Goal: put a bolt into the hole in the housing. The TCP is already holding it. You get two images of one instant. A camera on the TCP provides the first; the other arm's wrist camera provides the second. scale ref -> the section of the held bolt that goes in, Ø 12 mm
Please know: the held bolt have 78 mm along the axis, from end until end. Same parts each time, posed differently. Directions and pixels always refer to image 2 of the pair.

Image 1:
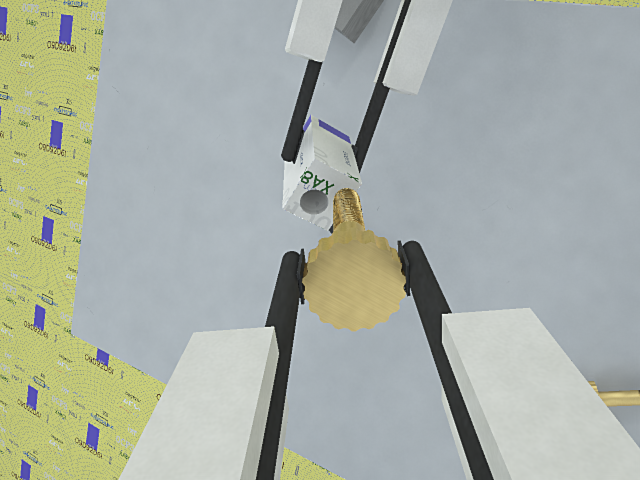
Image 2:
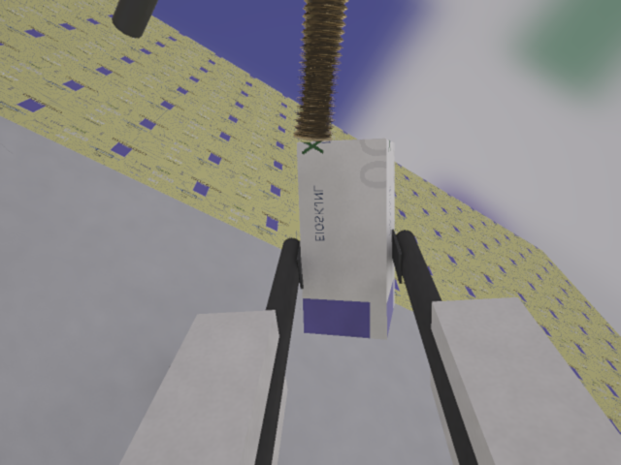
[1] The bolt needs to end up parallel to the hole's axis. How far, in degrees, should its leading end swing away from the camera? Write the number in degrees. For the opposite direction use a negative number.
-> -10
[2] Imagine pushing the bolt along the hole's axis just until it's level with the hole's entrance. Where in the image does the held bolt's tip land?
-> (312, 143)
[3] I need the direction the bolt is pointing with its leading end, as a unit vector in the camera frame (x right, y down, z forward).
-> [-0.10, 0.94, 0.34]

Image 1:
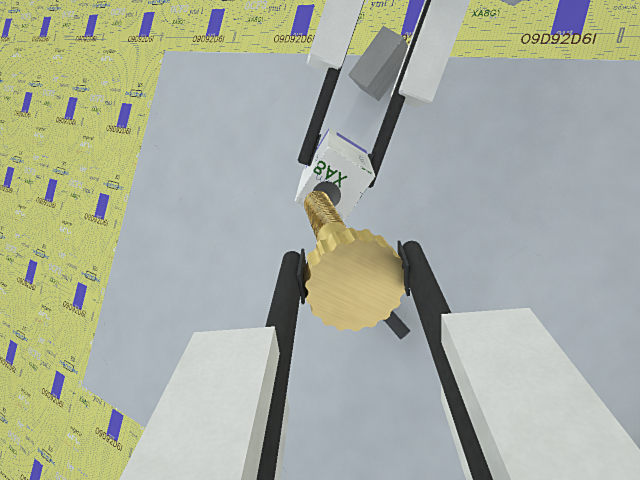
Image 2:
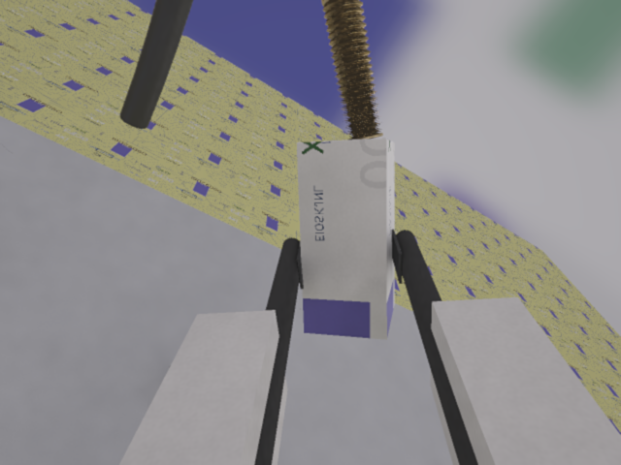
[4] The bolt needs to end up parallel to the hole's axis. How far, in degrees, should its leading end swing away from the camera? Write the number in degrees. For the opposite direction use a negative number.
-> -5
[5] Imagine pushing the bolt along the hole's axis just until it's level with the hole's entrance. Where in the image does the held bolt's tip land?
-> (365, 143)
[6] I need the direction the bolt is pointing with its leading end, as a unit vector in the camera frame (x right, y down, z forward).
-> [0.20, 0.95, 0.22]

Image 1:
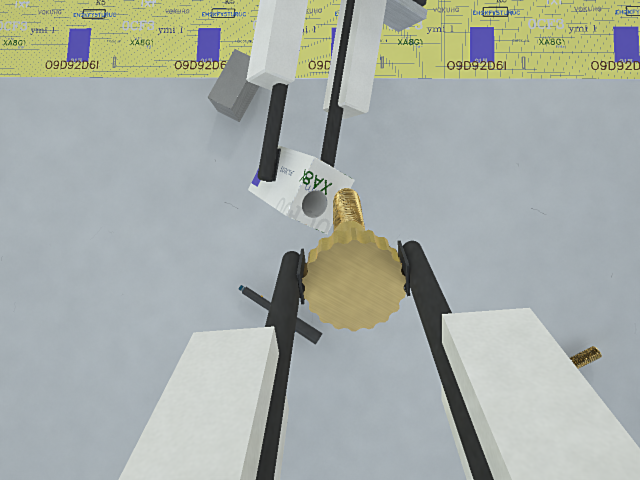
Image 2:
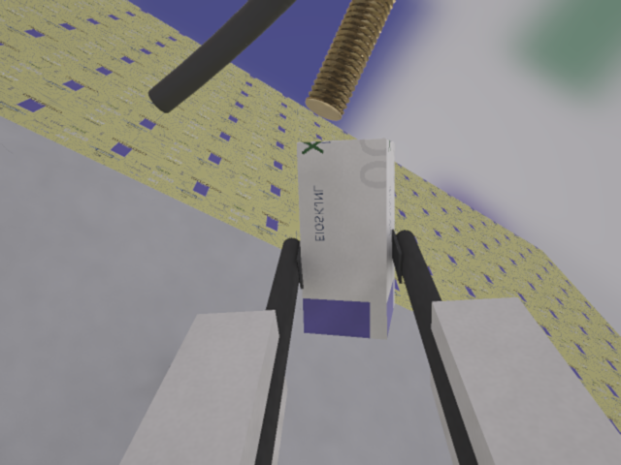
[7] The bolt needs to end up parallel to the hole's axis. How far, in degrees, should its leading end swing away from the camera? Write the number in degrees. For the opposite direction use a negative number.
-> 13
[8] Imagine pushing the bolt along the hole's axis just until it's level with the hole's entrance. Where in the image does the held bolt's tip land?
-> (323, 142)
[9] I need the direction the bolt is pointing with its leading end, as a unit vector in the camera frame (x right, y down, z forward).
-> [-0.41, 0.91, -0.03]

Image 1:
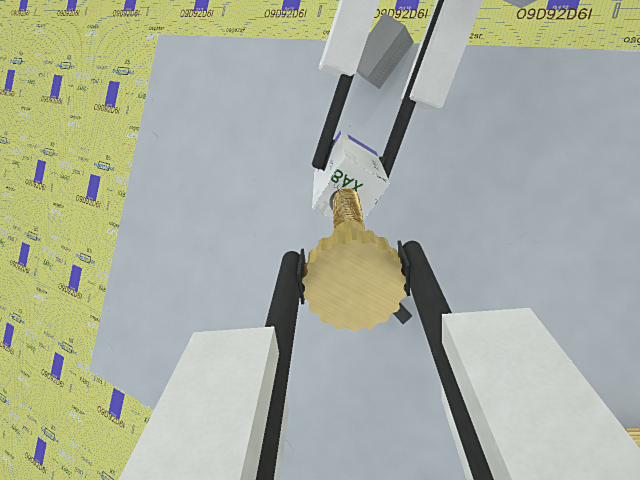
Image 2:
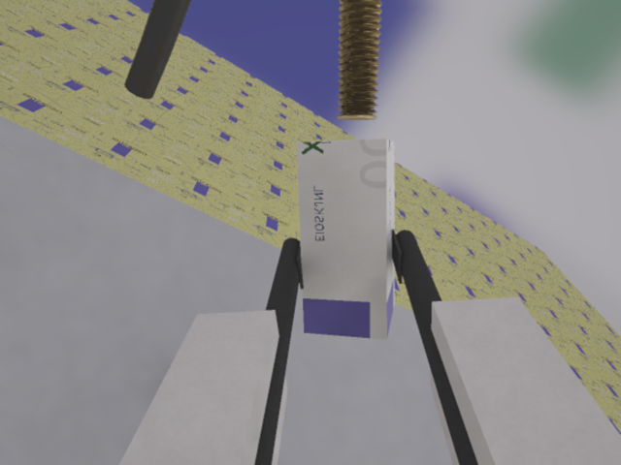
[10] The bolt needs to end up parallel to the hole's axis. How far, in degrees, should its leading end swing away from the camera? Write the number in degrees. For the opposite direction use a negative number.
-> -3
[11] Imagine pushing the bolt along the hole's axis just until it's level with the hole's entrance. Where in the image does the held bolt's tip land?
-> (357, 142)
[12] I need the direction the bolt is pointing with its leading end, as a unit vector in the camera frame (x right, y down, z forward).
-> [-0.01, 0.98, 0.22]

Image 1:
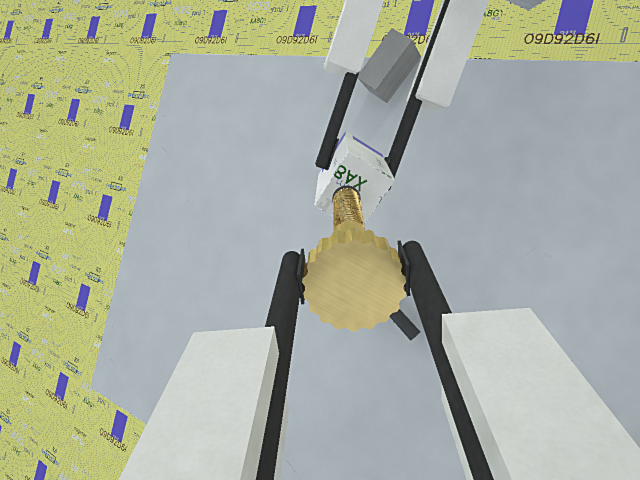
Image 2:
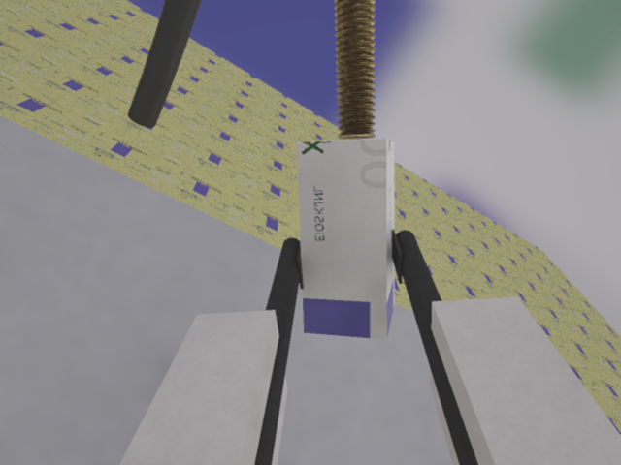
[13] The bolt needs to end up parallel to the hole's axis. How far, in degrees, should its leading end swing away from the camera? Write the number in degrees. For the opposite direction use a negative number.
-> 0
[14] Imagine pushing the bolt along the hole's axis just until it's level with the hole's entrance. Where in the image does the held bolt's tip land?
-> (356, 142)
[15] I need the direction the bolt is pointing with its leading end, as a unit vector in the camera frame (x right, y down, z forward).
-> [0.03, 0.99, 0.17]

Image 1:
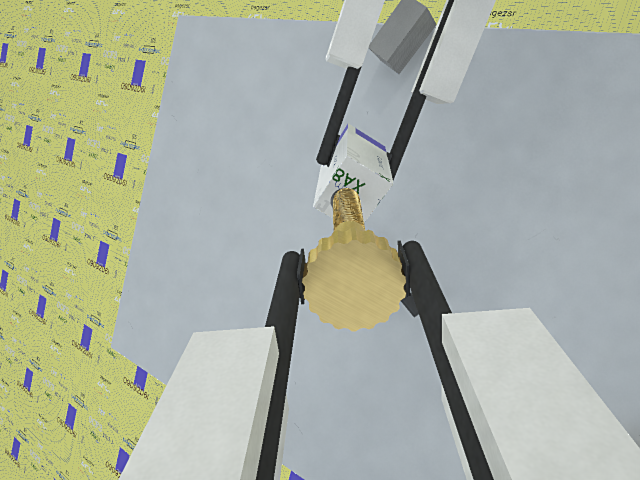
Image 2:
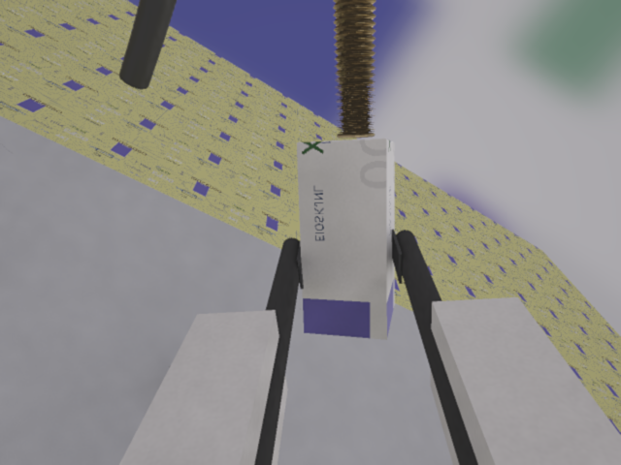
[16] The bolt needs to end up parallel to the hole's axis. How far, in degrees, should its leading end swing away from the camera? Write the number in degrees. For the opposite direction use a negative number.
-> -6
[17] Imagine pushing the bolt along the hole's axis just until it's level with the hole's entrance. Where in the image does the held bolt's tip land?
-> (355, 142)
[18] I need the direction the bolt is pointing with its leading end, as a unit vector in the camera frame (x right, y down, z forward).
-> [0.04, 0.96, 0.27]
